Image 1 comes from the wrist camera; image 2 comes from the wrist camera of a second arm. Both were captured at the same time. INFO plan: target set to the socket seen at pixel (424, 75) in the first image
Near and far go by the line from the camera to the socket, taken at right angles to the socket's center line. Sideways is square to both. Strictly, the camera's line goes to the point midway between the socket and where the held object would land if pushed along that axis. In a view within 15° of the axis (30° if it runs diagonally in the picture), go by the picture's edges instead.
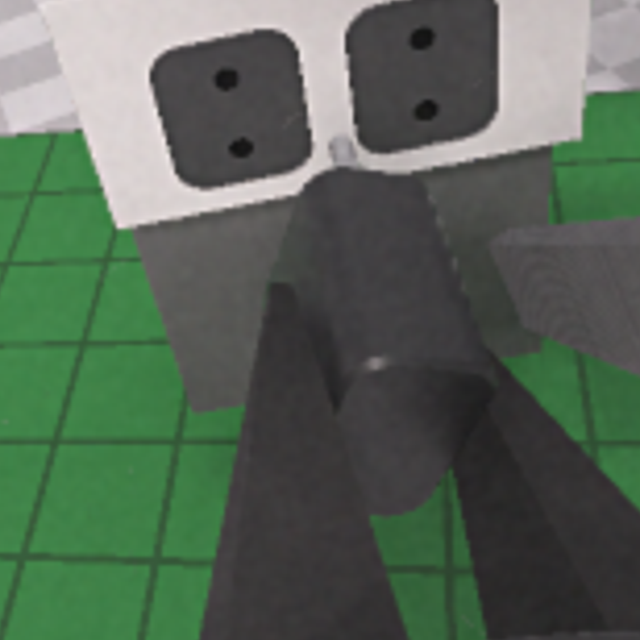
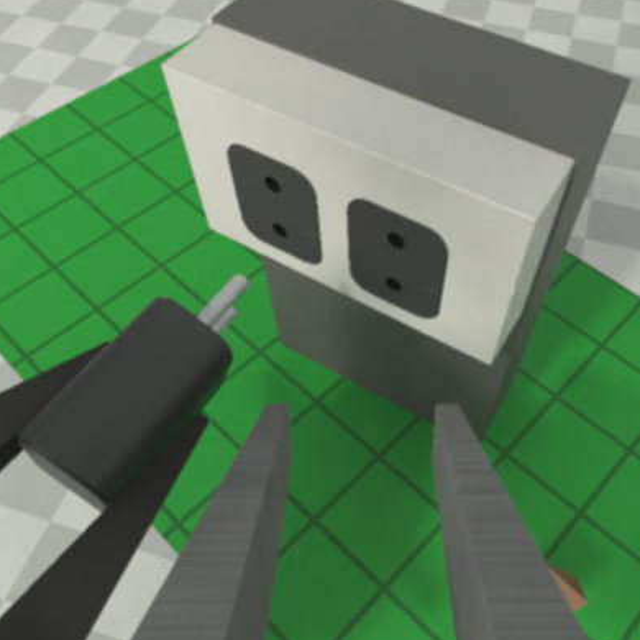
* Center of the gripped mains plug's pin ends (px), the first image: [325, 182]
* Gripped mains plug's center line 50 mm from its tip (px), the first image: [377, 391]
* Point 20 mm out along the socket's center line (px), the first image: [446, 131]
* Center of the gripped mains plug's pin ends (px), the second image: [237, 295]
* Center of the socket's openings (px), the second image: [394, 263]
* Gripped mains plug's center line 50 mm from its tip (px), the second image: [100, 444]
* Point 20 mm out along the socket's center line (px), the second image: [358, 311]
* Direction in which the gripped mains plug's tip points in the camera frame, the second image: [0.51, -0.72, 0.46]
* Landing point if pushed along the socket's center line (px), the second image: [316, 209]
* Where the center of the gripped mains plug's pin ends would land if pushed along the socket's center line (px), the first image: [297, 72]

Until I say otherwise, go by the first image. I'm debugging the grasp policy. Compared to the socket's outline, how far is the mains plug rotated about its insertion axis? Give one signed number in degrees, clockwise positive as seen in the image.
23°

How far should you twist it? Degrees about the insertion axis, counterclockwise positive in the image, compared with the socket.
+23

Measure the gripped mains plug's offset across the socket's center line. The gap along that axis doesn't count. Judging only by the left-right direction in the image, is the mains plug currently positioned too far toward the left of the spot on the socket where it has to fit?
Yes

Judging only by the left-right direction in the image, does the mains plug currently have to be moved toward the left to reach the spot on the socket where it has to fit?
No

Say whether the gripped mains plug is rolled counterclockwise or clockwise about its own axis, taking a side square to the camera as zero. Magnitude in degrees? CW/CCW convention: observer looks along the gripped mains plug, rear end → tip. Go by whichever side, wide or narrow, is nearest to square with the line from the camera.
Clockwise, 27 deg

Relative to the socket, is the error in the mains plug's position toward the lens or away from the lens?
Toward the lens

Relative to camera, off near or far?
Near
